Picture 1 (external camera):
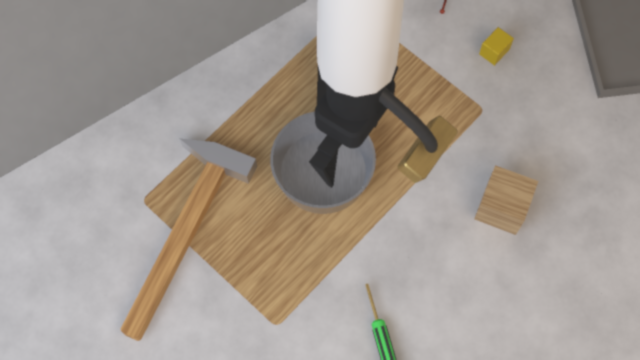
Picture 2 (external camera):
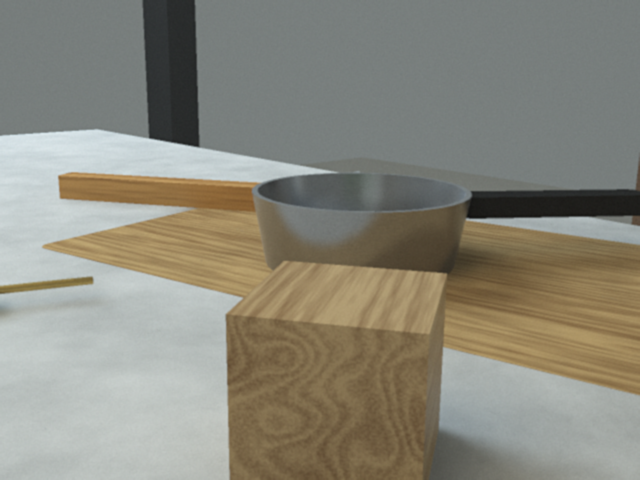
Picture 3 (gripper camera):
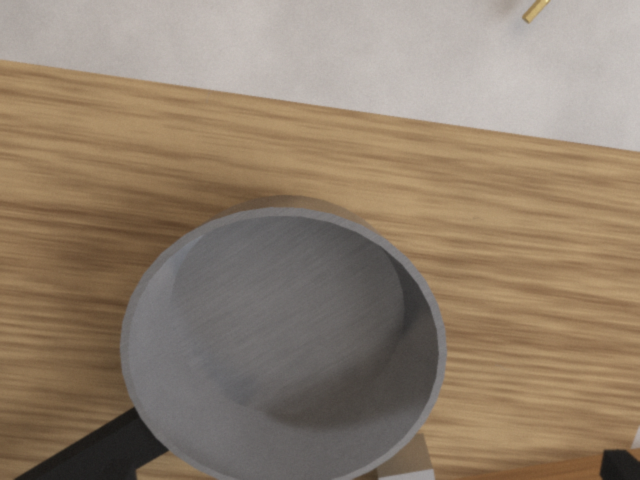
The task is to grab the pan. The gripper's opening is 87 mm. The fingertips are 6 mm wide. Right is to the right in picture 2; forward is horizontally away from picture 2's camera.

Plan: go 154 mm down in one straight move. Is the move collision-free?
No.
